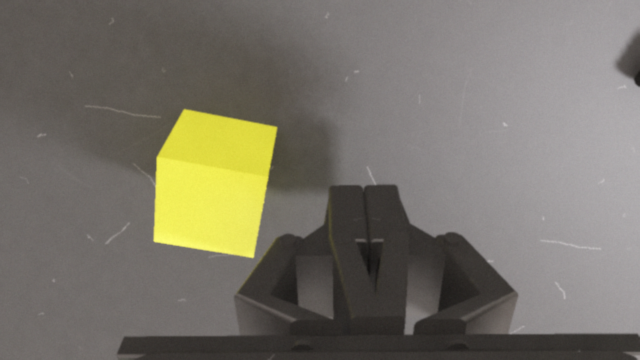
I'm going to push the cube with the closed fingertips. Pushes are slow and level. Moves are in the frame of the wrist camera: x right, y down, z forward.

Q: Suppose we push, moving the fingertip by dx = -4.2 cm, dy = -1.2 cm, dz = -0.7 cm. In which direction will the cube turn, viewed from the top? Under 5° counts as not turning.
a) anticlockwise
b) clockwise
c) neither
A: a
